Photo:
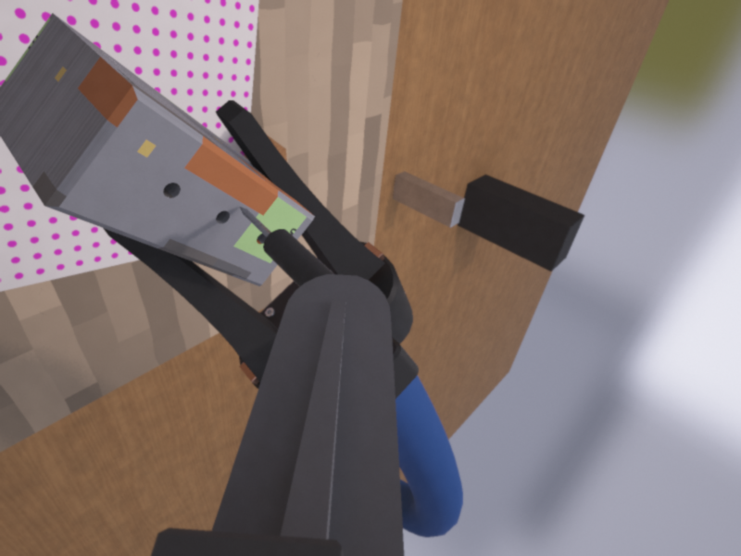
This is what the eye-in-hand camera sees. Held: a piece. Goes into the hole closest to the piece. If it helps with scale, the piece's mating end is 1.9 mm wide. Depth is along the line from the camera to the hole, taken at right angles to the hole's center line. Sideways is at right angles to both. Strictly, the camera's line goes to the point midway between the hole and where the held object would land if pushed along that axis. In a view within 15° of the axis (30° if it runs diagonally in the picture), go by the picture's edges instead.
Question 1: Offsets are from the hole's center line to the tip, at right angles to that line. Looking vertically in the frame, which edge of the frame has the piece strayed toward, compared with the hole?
The top edge
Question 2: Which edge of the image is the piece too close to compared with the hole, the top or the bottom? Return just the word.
top
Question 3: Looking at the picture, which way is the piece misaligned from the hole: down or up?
Up
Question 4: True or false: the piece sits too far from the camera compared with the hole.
True
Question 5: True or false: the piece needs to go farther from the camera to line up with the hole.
False
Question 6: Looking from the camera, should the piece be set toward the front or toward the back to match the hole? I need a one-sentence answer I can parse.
It should be set toward the front.
